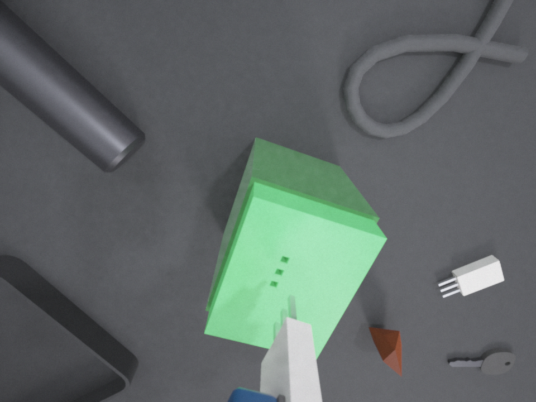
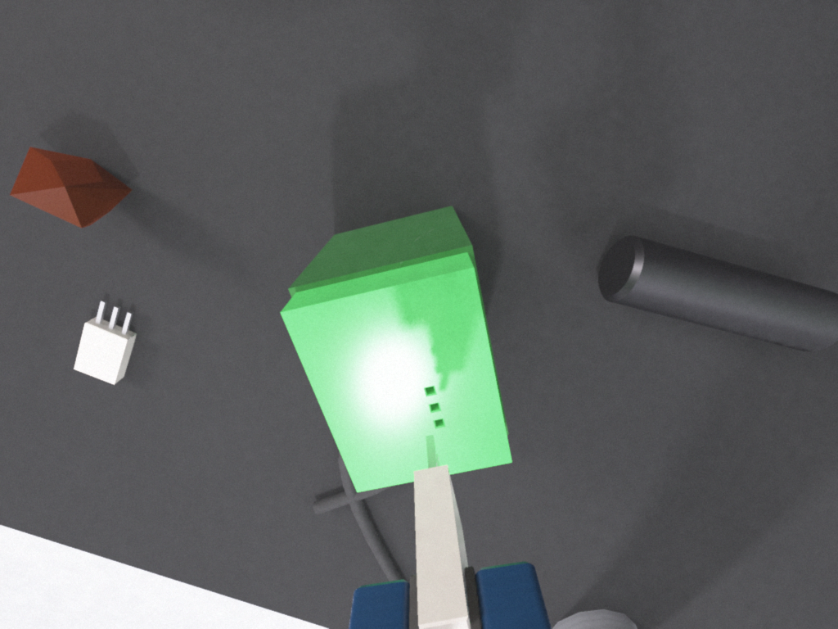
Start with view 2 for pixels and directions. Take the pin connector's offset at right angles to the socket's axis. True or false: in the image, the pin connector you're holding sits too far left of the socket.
True

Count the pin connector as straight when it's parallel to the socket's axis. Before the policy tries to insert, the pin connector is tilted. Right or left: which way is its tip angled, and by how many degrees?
Left, 2 degrees

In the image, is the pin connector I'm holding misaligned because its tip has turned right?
No
